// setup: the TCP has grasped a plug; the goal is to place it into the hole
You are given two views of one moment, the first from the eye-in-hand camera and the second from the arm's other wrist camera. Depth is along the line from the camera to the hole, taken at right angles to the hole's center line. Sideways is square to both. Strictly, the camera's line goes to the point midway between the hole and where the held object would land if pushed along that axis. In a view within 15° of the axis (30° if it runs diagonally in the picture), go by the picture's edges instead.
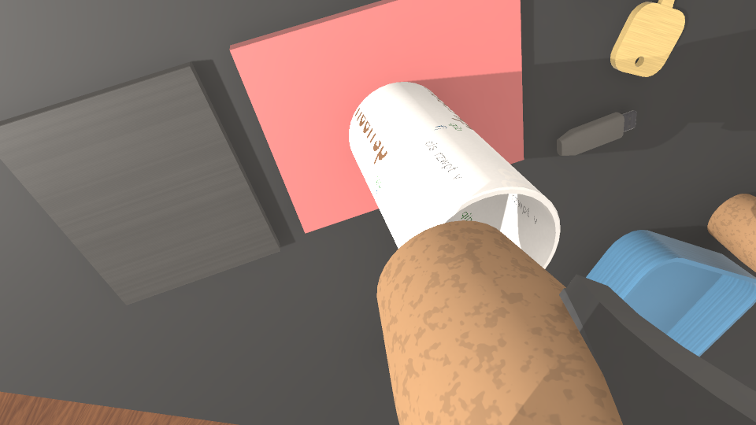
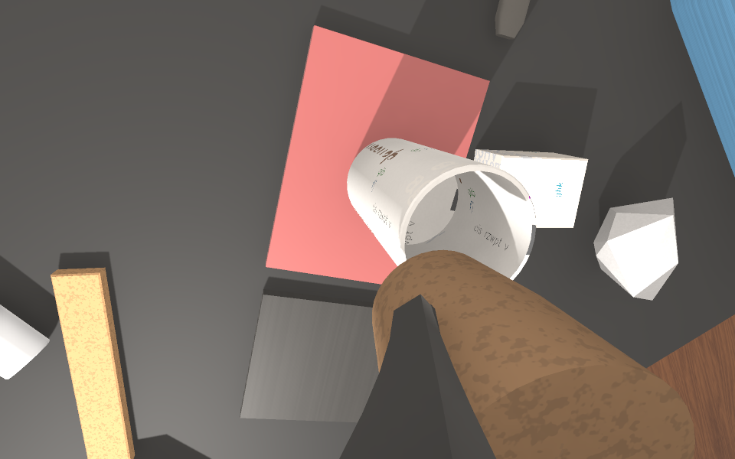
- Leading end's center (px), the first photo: (447, 282)
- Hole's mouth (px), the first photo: (489, 256)
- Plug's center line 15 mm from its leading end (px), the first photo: (480, 341)
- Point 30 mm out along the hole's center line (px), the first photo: (566, 361)
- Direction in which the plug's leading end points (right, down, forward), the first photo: [-0.24, -0.52, 0.82]
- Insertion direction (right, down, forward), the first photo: [-0.26, -0.55, 0.80]
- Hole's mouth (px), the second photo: (470, 239)
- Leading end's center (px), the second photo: (435, 310)
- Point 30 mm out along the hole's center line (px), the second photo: (547, 293)
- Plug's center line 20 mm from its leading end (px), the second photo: (474, 367)
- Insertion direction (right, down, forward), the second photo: [-0.21, -0.29, 0.93]
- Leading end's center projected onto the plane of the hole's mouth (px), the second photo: (416, 285)
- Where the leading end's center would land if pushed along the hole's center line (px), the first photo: (425, 243)

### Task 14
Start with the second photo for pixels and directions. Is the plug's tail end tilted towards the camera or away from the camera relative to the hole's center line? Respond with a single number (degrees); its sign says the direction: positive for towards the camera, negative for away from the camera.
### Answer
1

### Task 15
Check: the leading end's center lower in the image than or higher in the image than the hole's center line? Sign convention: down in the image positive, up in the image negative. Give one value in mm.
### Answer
17.3

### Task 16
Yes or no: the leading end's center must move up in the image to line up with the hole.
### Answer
Yes

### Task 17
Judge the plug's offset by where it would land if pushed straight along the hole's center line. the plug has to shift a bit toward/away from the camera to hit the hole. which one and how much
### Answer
away, 1.7 mm

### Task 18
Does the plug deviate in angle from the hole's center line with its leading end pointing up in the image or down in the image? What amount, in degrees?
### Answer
2 deg up

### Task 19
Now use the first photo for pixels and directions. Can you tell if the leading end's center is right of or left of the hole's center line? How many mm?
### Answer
10.2 mm left
